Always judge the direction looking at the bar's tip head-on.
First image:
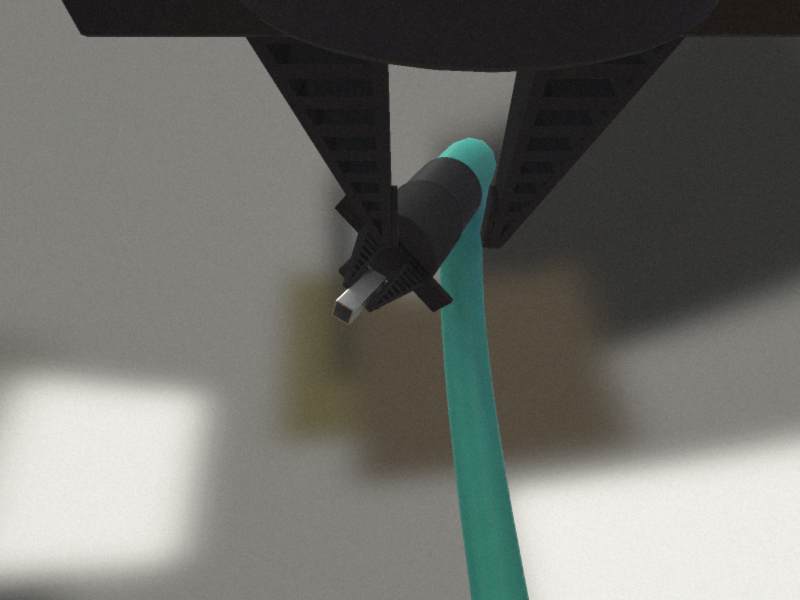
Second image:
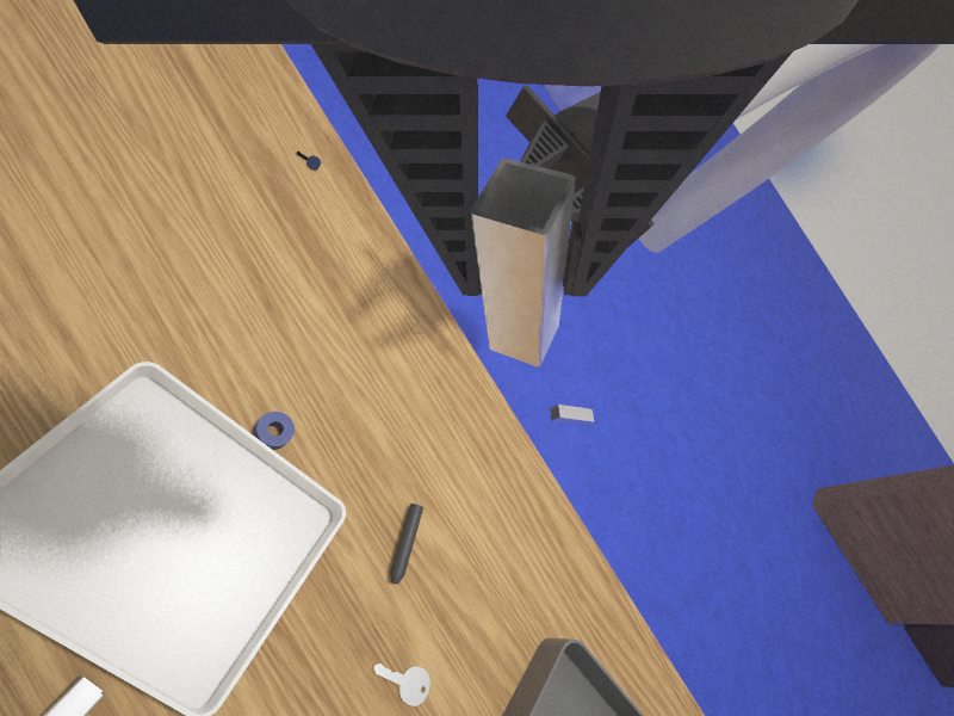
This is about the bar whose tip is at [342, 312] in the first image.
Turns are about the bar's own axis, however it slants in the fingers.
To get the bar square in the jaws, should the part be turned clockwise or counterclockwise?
Clockwise
